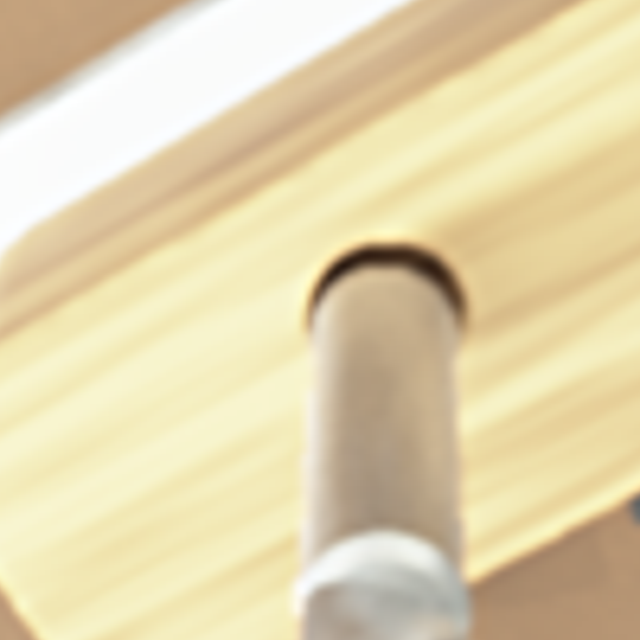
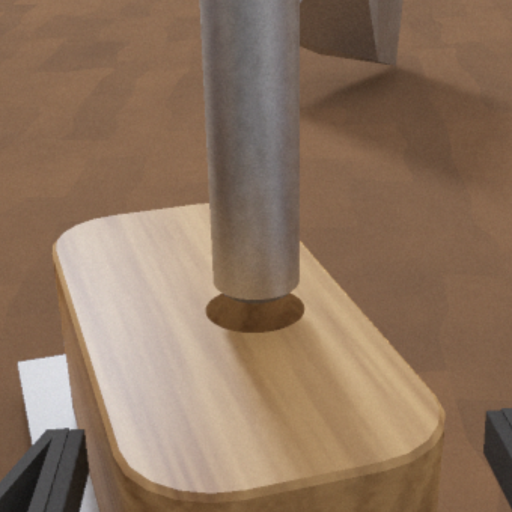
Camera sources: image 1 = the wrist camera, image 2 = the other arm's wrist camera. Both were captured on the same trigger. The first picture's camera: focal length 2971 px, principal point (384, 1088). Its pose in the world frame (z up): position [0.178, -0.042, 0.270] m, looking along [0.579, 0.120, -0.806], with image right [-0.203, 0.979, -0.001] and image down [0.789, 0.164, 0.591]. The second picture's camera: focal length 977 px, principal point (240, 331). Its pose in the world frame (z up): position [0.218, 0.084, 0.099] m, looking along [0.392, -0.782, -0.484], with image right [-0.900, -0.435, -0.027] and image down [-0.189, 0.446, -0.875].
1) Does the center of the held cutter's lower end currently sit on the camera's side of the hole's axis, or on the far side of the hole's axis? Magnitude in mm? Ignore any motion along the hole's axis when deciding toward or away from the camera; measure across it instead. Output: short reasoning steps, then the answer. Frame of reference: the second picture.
The second picture: leading end at (256, 287), hole at (255, 308)
The first picture: leading end at (383, 331), hole at (387, 319)
Let g be the gap along the axis, d the offset away from the second picture's camera, and s the offset to the right in the second picture
s ≈ 0.3 mm
In the second picture it looks 2.9 mm out along the axis: 0.89 g + 0.46 d = 2.9
In the first picture it looks -0.3 mm across the axis (right is positive): -0.97 d - 0.24 s = -0.3
Solving: g = 3.1 mm, d = 0.2 mm
Answer: far side, 0.2 mm
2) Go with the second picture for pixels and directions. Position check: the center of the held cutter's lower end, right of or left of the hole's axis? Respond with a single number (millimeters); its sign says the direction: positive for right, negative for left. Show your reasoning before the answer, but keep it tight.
Leading end at (256, 287), hole at (255, 308)
Gap along the axis ≈ 3.1 mm
Pushed straight in, it lands at (257, 308)
Its miss has a component of 2.1 px right
Scale that way ≈ 7.29 px/mm
Offset = 2.1 / 7.29 = 0.3 mm
Answer: 0.3
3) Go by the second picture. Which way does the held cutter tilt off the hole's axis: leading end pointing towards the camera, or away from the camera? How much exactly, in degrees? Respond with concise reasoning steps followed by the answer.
Leading end at (256, 287)
30 mm back along its center line: (251, 65)
If it were straight, that would be at (251, 65)
The difference has a component of 0.0 px towards the camera
At about 2.03 px/mm, that's 0.0 / 2.03 = 0.0 mm
Its back end leans asin(0.0 / 30) = 0° that way
Answer: 0°
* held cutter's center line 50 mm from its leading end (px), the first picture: (383, 620)
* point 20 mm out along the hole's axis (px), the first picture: (387, 419)
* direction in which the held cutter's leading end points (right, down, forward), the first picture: [0.00, -0.59, 0.80]
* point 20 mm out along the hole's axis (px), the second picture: (251, 169)
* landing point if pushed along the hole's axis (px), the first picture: (383, 317)
